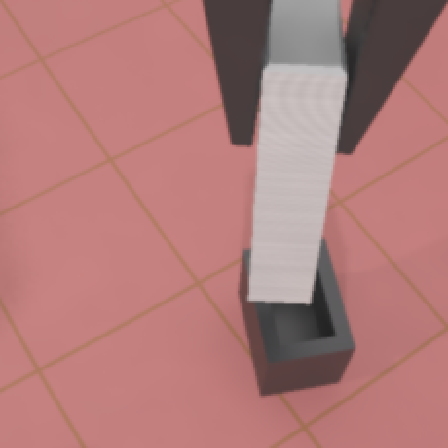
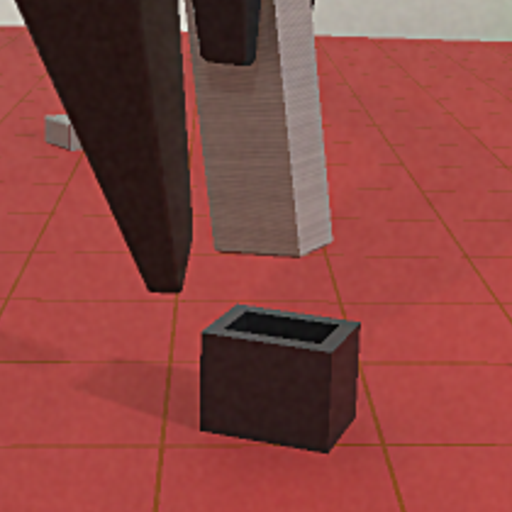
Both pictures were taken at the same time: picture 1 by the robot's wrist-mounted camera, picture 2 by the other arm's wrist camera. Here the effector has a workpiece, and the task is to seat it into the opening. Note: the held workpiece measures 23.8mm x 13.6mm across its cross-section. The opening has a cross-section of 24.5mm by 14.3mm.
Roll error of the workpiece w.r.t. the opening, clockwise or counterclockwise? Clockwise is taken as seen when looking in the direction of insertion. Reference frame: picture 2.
clockwise
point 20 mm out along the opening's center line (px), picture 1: (307, 260)

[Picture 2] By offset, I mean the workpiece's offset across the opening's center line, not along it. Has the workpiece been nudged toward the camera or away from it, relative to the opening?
Toward it

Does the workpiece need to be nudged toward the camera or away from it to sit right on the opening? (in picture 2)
Away from it
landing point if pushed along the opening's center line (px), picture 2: (271, 335)
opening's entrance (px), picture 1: (297, 297)
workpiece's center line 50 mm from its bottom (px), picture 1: (297, 100)

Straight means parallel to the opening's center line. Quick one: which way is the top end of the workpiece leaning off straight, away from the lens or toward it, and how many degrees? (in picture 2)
Away from the lens, 3.0°

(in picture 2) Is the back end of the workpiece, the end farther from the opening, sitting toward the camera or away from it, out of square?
Away from it
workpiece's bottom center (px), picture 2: (273, 249)
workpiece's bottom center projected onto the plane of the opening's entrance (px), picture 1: (272, 301)
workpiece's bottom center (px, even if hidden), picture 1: (280, 261)
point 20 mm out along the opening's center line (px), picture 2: (284, 247)
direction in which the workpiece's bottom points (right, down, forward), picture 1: [-0.01, 0.71, 0.70]
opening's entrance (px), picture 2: (282, 327)
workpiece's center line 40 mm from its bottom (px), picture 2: (255, 73)
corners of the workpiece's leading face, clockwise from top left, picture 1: (256, 223), (305, 226), (305, 301), (252, 299)

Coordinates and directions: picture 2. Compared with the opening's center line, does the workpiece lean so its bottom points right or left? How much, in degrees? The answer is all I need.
right, 7.3°

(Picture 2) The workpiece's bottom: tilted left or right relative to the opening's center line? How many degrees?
right, 7.3°
